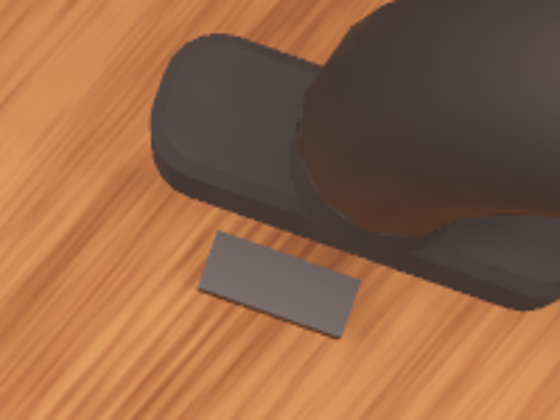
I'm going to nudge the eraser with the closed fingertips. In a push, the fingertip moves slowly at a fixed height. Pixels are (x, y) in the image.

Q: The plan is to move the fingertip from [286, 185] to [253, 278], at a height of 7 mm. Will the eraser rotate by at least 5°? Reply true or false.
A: true
